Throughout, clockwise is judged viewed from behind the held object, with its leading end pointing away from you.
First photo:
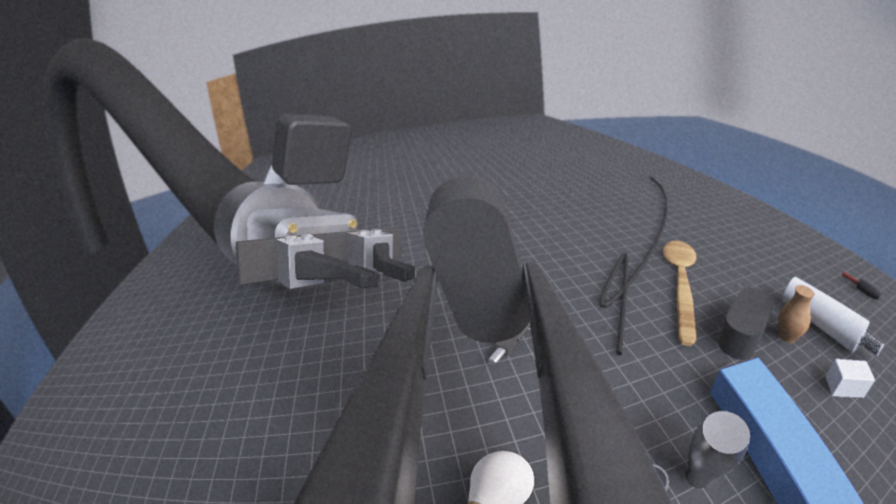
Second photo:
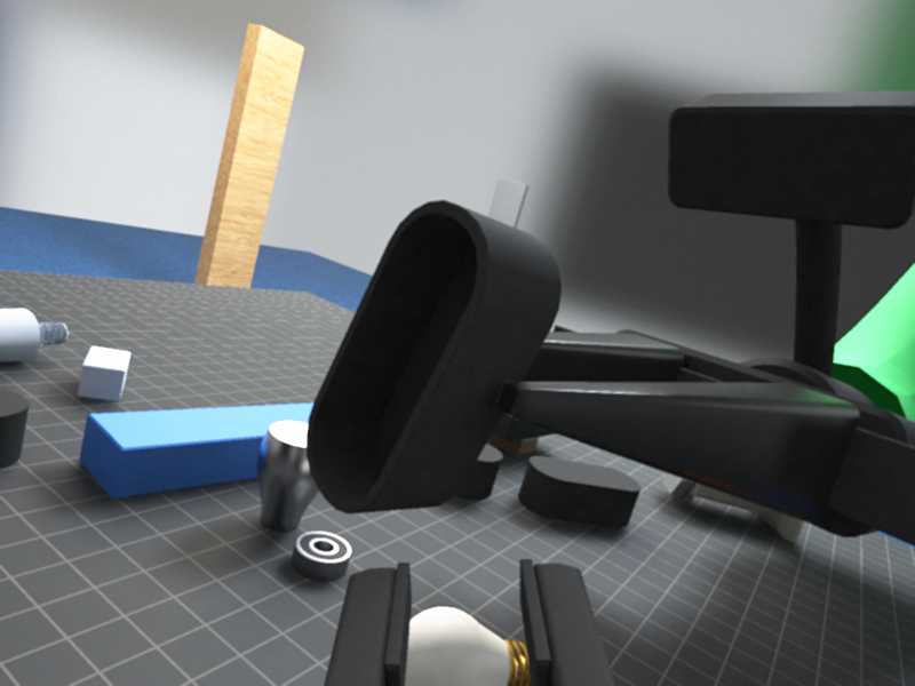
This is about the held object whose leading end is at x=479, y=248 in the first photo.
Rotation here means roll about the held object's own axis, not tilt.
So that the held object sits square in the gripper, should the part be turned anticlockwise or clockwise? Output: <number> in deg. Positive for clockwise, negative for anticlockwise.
14
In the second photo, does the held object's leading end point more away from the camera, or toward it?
Toward
